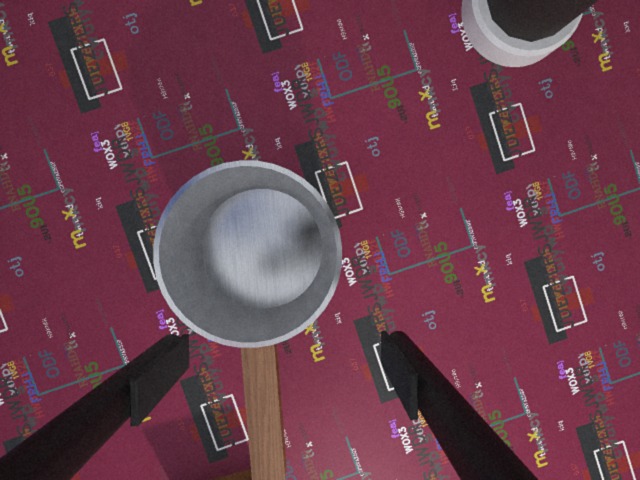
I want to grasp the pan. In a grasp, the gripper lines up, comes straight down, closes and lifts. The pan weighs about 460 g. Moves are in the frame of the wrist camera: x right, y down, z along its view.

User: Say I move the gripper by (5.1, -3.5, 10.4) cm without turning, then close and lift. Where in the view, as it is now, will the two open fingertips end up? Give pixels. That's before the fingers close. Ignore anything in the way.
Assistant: (318, 253) and (424, 252)

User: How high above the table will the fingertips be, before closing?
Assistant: 3.8 cm

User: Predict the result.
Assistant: It's held firmly, and lifts cleanly.
